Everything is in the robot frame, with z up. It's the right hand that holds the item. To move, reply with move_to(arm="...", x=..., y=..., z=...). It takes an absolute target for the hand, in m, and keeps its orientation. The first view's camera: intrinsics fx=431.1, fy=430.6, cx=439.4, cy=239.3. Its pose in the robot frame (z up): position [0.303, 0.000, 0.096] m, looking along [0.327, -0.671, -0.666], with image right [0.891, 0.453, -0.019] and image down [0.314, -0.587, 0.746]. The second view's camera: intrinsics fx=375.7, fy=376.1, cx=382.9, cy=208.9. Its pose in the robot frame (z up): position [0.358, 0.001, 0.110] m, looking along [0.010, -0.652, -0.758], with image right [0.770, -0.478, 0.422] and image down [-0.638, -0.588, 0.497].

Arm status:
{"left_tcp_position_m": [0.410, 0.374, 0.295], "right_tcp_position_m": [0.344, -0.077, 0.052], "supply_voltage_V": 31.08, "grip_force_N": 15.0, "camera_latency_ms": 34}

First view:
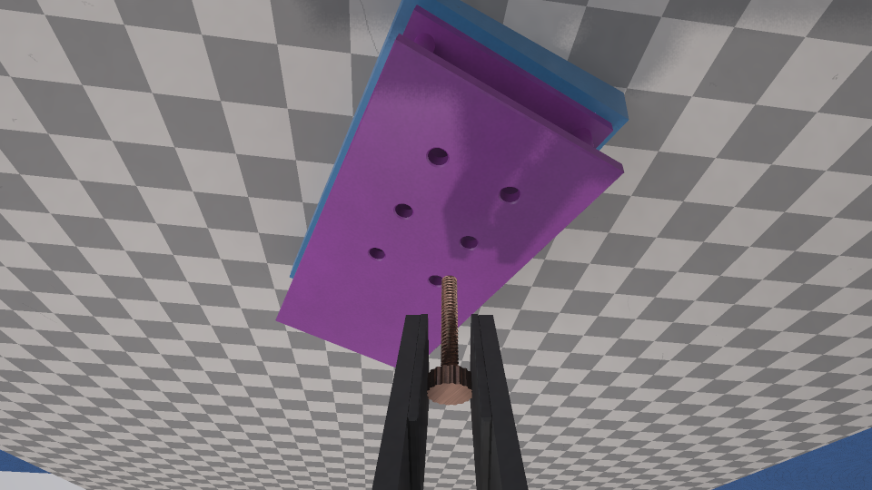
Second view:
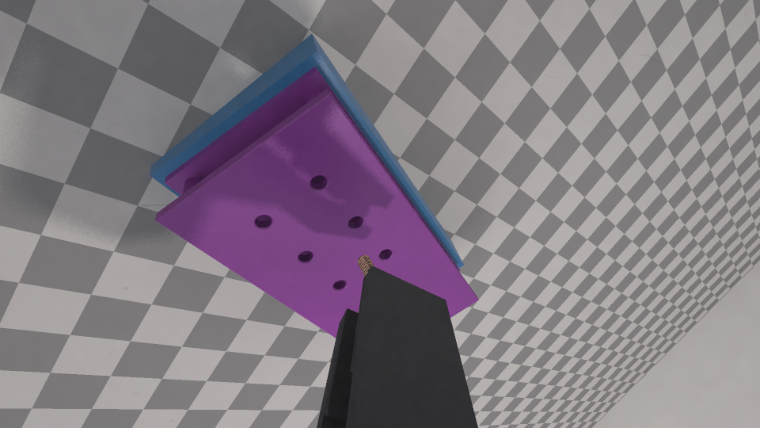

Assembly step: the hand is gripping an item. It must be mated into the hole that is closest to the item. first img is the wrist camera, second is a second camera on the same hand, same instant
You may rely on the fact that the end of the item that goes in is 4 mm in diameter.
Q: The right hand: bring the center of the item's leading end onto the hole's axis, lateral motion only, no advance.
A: move_to(arm="right", x=0.347, y=-0.075, z=0.052)

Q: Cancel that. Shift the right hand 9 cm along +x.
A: move_to(arm="right", x=0.434, y=-0.077, z=0.052)
